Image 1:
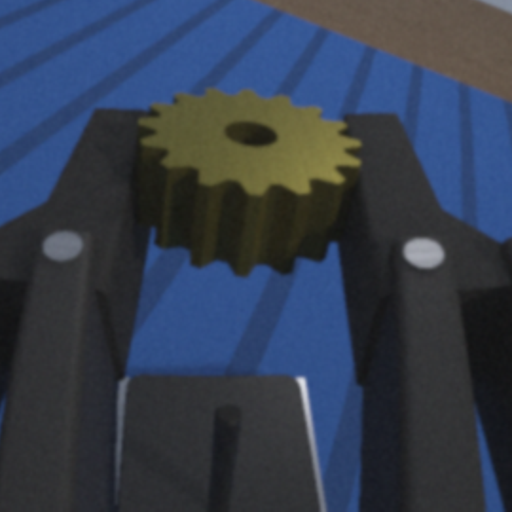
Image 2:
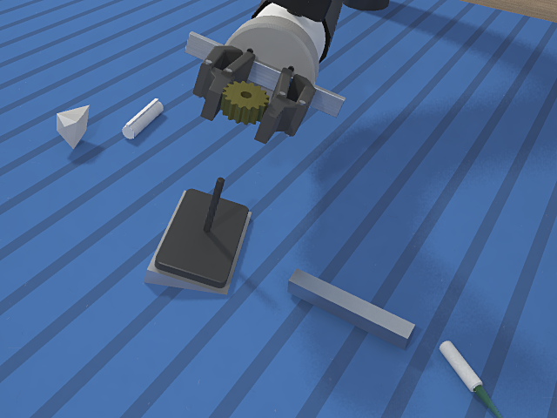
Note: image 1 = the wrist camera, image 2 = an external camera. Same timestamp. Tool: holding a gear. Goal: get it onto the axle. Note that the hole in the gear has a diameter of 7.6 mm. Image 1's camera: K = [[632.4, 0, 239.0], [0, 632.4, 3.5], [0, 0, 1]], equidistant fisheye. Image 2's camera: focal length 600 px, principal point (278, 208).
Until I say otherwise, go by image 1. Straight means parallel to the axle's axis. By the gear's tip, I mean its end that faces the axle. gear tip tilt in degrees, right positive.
-3

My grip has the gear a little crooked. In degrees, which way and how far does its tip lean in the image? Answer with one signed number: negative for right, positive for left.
3°

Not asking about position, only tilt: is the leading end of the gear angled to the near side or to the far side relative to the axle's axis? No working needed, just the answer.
near side

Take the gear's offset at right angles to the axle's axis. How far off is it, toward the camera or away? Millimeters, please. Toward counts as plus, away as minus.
+1.9 mm

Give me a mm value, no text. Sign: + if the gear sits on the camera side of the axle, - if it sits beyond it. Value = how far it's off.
1.9

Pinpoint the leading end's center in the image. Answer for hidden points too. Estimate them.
(239, 209)

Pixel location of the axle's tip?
(228, 413)

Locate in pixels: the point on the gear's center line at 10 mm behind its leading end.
(248, 151)

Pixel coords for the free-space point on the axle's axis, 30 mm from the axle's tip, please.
(236, 327)

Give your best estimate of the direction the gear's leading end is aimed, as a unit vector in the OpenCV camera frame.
[-0.12, 0.96, 0.26]

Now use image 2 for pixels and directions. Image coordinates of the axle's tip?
(221, 179)

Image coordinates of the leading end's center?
(243, 110)

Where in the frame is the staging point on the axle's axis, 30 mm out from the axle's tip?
(230, 146)

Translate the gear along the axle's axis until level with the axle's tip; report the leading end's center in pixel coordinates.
(223, 178)

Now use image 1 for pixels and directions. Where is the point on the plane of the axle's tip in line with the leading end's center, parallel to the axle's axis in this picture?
(222, 419)
